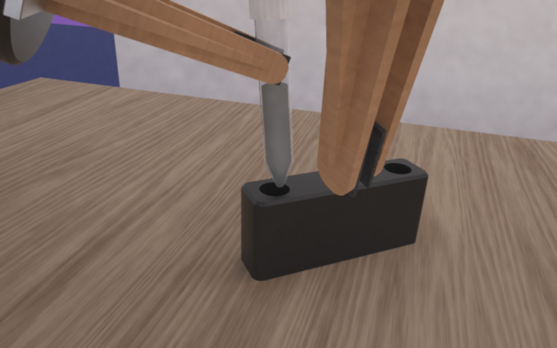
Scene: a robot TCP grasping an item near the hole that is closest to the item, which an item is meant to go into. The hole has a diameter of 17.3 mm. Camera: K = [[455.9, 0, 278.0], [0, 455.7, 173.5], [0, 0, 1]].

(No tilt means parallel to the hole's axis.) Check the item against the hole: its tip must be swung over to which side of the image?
Left

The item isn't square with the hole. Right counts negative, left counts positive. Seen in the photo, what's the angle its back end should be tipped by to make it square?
-5°

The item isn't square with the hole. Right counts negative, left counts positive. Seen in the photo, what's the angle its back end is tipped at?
5°

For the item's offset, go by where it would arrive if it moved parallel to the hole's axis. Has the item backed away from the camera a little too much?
Yes

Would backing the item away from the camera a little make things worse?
Yes

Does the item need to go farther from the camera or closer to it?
Closer to the camera, by 3.8 mm.

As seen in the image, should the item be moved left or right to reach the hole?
Left
